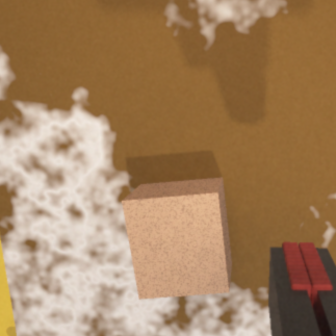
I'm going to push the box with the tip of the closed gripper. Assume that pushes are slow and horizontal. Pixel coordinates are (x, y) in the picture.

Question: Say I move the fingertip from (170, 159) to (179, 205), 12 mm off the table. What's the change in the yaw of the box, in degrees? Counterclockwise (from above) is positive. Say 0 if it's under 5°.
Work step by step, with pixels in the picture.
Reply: In the picture, it goes mostly down.
The center of mass is at (182, 235). Projected to the push's height, it's at (184, 231).
The push's line passes through the center of mass.
Pushing down, through the center of mass, slides it with almost no turn.
Answer: 0
